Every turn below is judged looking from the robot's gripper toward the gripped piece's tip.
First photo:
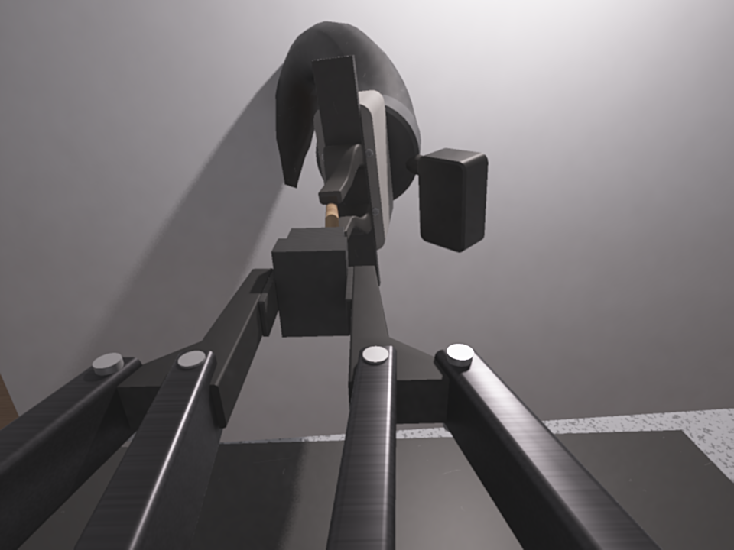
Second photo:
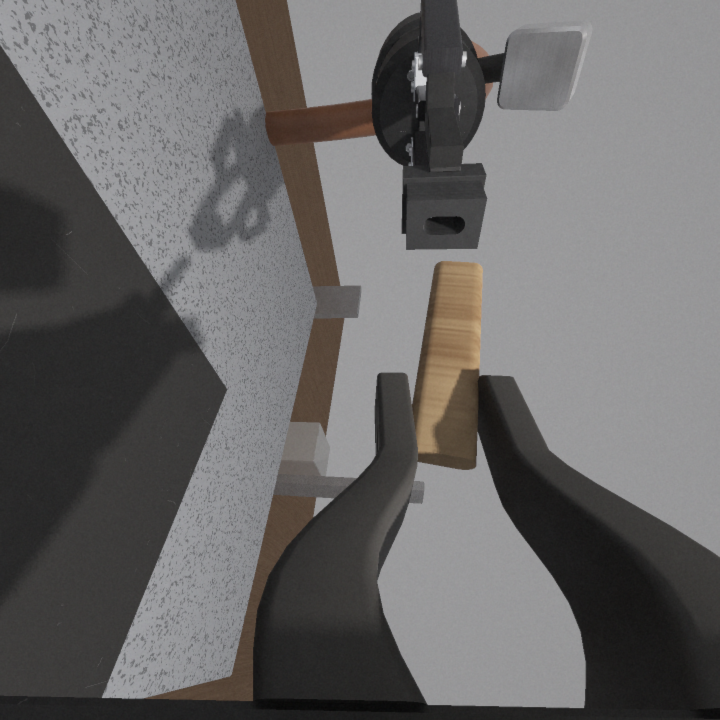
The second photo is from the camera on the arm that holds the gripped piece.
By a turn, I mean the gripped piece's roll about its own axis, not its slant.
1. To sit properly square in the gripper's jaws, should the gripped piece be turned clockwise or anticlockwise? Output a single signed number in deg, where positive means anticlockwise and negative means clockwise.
-7
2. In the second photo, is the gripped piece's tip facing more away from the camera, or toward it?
away
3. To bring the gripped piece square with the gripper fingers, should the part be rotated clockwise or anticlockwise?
clockwise
